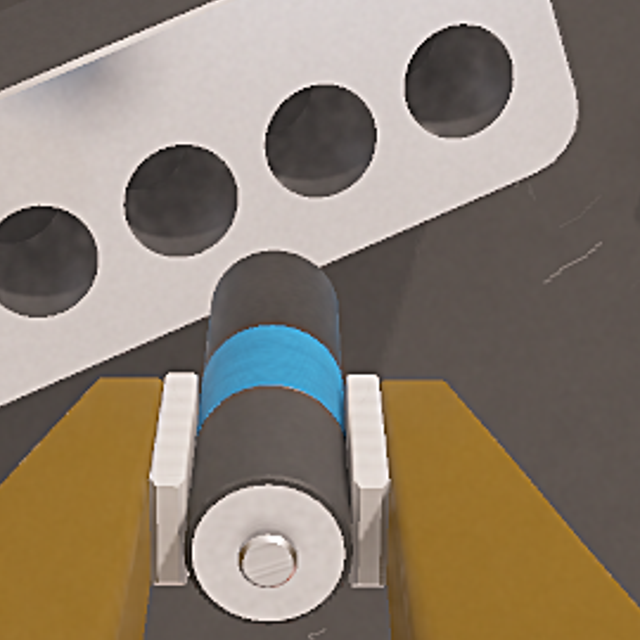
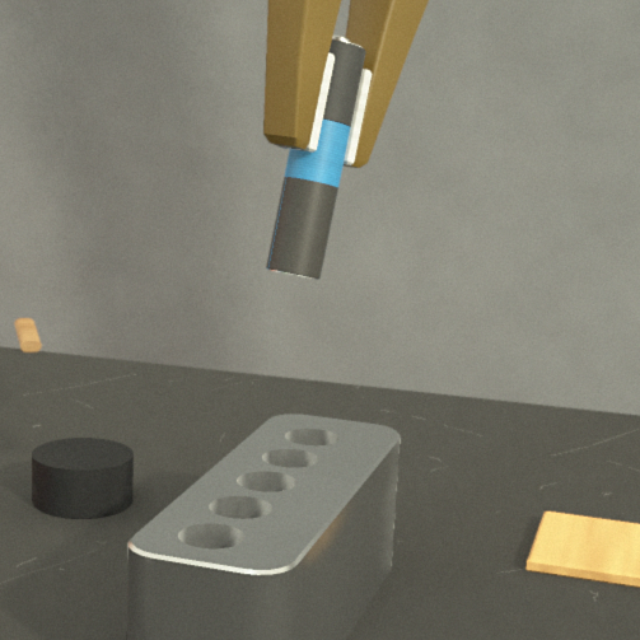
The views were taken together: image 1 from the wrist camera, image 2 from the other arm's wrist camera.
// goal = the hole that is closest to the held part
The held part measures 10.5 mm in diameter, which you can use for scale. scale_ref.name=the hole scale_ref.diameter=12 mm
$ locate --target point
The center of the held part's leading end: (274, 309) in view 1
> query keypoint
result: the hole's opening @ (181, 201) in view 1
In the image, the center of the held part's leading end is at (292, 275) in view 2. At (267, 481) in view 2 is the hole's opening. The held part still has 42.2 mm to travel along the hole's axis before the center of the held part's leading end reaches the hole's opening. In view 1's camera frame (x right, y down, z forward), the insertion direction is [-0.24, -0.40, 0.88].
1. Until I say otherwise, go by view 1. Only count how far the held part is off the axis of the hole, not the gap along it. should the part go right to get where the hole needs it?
yes
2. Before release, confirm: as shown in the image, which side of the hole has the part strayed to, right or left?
Left
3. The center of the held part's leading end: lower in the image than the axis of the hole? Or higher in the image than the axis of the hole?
higher
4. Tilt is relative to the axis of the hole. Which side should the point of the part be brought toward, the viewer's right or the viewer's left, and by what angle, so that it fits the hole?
The viewer's left, 15°
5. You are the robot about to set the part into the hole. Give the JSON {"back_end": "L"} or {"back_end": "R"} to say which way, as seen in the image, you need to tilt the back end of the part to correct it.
{"back_end": "R"}
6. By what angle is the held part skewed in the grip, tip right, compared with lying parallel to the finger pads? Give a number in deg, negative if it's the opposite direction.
0
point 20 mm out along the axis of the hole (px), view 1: (225, 262)
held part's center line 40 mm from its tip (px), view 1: (268, 525)
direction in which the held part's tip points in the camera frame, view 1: [0.01, -0.41, 0.91]
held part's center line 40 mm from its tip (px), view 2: (334, 65)
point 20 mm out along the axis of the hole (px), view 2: (270, 384)
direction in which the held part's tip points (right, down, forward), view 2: [-0.20, 0.98, 0.07]
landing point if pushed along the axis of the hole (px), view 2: (283, 484)
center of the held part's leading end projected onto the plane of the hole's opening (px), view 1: (171, 170)
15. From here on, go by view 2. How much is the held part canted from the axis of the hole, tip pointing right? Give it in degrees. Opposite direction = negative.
-9
